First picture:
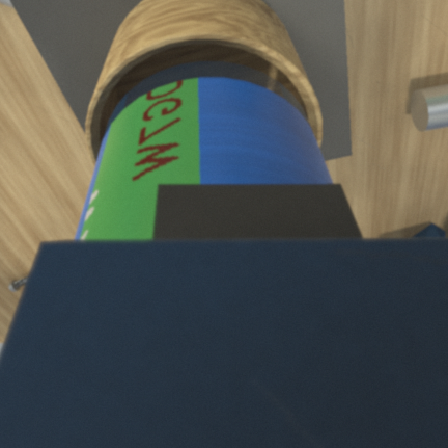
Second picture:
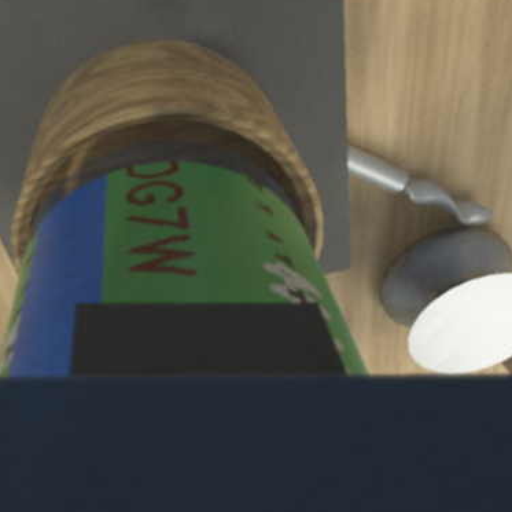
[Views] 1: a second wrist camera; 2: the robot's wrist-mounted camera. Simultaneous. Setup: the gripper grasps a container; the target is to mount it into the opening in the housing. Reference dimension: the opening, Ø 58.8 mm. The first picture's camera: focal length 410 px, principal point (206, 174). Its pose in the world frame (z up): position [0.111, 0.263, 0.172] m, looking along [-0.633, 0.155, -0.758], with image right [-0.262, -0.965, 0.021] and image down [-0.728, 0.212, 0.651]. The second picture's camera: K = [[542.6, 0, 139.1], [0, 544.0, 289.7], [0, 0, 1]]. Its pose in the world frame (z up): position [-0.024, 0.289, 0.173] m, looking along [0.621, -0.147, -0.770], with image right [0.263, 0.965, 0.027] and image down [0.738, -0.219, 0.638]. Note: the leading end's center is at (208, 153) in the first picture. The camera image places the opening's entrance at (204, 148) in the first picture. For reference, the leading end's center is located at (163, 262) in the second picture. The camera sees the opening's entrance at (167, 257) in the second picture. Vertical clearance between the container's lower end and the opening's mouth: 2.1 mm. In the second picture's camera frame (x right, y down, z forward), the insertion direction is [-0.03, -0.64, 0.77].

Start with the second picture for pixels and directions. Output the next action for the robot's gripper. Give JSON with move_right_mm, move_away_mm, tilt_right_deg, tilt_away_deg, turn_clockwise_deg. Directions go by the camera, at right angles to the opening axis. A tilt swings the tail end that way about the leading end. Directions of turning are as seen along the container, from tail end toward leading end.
{"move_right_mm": 0.9, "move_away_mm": 0.4, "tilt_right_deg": 0, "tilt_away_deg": 0, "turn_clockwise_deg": 0}

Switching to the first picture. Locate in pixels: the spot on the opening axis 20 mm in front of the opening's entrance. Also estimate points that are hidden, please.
(206, 198)

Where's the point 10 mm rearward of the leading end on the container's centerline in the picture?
(209, 177)

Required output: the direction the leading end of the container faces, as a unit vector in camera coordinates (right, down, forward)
[-0.02, -0.64, 0.76]

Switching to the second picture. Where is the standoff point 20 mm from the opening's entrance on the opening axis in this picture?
(174, 322)

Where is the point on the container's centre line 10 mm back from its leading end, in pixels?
(166, 293)

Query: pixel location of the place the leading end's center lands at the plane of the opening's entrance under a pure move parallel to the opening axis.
(163, 256)

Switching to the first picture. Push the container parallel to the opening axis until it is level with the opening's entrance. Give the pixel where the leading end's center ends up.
(207, 149)

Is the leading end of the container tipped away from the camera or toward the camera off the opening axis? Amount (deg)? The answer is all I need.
0°
